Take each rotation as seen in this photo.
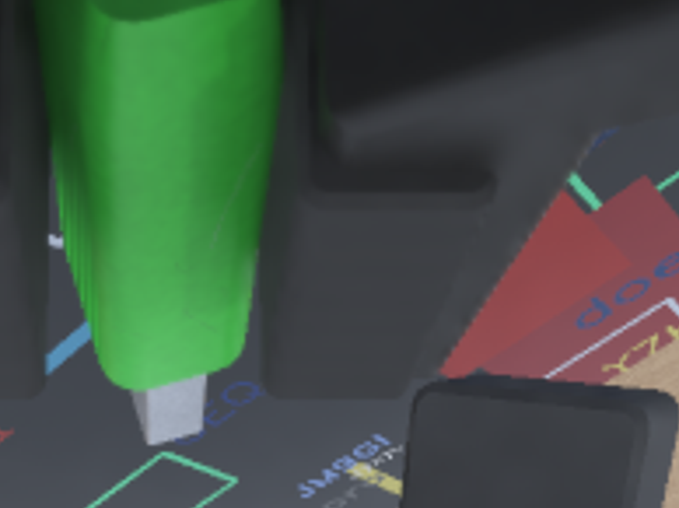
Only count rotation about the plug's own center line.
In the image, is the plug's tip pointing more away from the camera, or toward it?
Away
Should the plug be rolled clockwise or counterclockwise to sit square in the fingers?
Clockwise
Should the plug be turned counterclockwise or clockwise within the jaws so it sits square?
Clockwise
